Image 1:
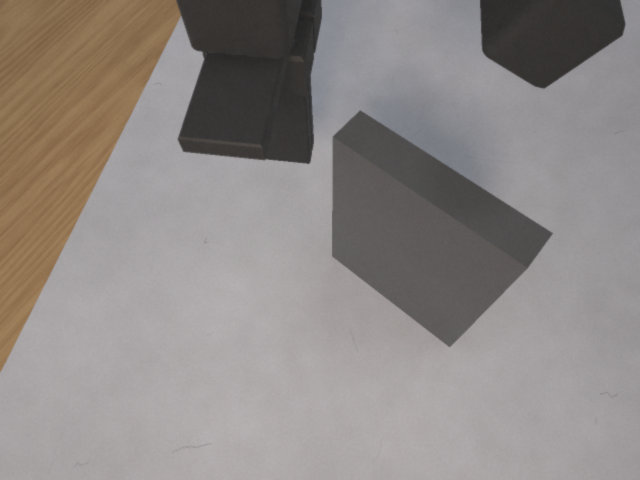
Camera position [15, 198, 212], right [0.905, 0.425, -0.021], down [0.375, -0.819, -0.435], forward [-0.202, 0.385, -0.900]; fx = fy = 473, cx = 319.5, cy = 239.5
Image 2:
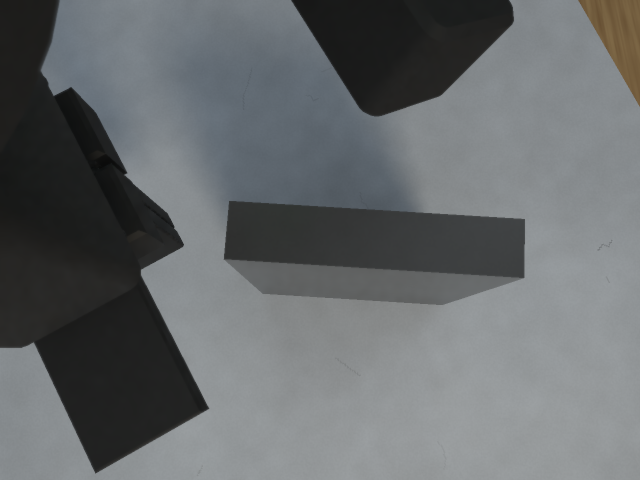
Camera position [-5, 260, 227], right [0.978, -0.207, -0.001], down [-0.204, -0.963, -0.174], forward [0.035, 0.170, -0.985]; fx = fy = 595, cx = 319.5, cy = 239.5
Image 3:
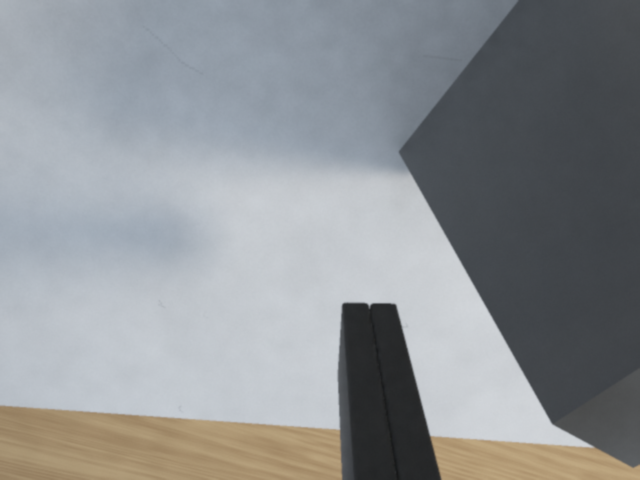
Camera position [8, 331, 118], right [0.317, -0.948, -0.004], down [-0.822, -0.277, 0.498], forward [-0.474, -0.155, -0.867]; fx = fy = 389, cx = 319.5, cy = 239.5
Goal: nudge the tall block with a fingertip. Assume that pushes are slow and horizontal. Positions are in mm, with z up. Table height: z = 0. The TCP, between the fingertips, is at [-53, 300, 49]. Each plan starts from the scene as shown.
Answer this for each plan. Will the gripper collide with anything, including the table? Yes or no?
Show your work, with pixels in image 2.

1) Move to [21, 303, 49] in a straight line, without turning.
Path of the gripper's tip: [141, 248] to [375, 188]
Height above the table: 49 mm to 49 mm
After 22 mm, a finger hits the tall block at [229, 200].
Answer: Yes

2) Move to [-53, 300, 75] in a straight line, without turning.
Path of the gripper's tip: [141, 248] to [111, 232]
Height above the table: 49 mm to 75 mm
Nothing is in the way.
Answer: No
